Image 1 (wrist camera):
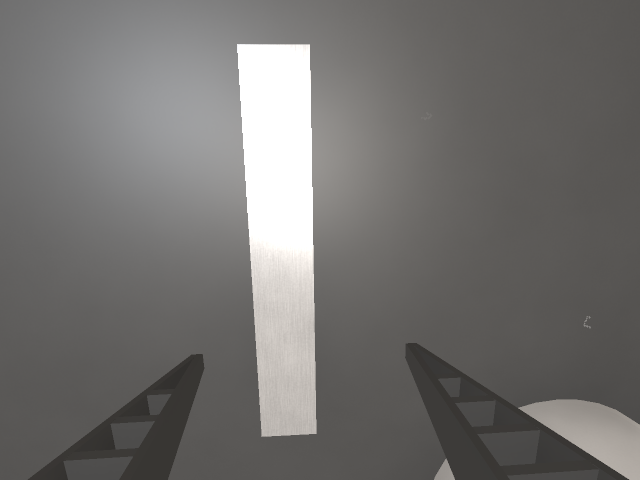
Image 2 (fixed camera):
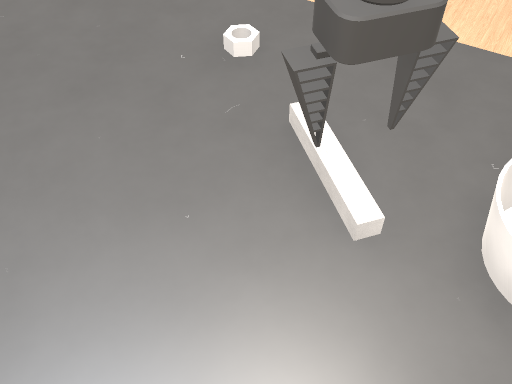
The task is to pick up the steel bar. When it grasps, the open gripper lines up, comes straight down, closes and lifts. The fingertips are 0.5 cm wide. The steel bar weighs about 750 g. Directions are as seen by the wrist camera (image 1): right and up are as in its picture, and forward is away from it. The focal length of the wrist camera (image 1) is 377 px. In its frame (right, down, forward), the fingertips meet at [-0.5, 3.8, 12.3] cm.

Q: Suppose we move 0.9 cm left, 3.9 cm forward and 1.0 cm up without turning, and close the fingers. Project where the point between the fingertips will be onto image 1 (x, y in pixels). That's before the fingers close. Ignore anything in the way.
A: [289, 305]

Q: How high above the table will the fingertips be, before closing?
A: 1.9 cm

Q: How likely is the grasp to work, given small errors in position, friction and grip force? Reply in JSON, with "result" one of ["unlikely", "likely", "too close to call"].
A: {"result": "too close to call"}

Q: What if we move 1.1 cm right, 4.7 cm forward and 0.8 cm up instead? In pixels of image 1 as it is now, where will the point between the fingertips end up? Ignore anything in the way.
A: [334, 306]

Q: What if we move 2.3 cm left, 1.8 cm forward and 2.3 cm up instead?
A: [246, 279]

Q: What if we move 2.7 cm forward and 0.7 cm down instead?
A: [308, 353]

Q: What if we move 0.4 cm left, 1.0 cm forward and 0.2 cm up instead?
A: [295, 341]
